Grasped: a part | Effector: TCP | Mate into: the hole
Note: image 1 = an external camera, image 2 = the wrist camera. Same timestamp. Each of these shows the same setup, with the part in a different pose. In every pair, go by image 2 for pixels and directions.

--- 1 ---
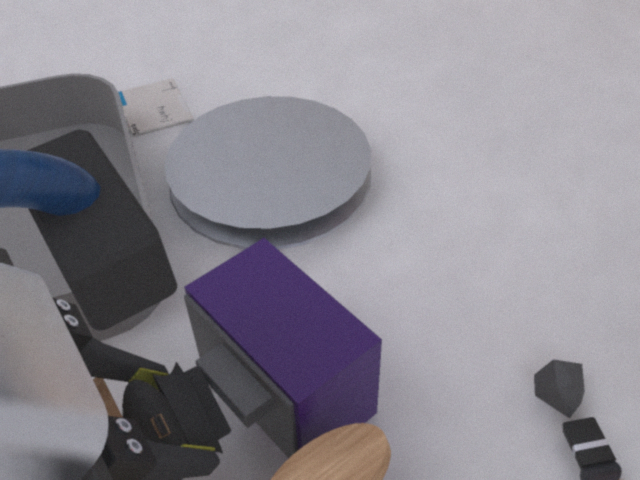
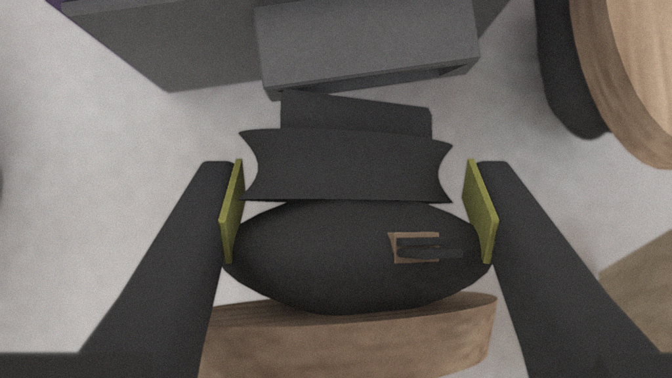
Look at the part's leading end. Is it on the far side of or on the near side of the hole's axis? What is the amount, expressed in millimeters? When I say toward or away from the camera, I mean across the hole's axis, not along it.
far side, 4.5 mm

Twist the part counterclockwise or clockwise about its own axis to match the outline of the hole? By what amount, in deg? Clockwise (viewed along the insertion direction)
counterclockwise, 30°

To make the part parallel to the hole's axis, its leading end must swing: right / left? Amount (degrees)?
left, 8°

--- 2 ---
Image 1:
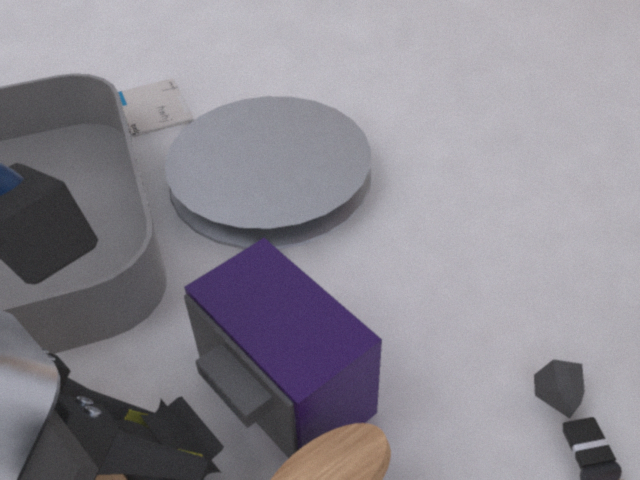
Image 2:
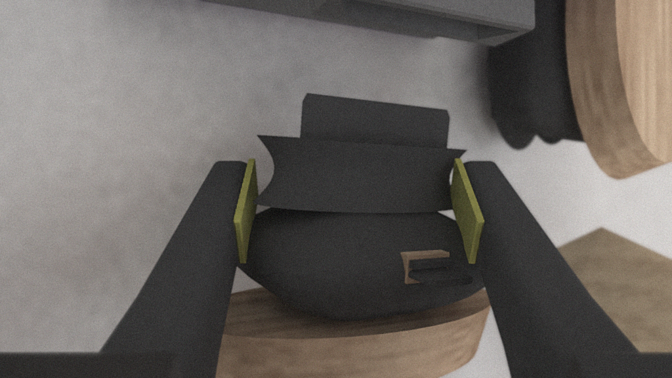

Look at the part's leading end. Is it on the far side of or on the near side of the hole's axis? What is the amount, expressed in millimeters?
far side, 10.0 mm

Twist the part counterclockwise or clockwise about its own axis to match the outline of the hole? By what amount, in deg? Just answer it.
counterclockwise, 7°

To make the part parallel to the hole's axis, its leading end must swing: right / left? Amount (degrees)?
left, 5°
